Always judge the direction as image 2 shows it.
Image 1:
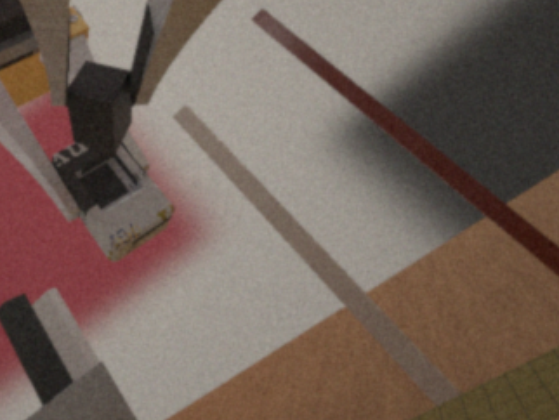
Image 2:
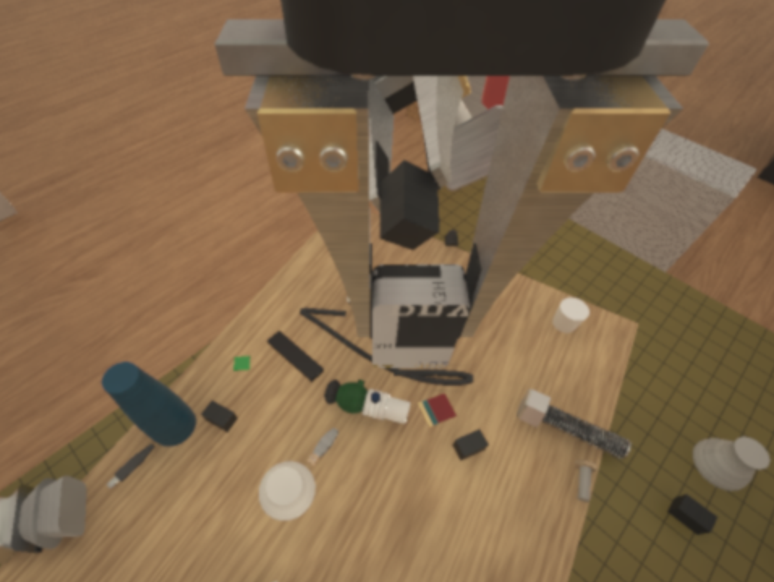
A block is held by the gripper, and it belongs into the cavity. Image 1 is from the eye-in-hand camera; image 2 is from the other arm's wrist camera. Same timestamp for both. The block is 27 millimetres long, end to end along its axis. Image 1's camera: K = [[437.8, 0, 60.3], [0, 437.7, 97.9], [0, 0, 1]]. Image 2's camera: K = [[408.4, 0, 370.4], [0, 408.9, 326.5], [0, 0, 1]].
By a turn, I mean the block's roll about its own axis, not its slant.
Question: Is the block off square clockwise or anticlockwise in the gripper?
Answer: anticlockwise
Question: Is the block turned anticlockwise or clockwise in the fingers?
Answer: anticlockwise
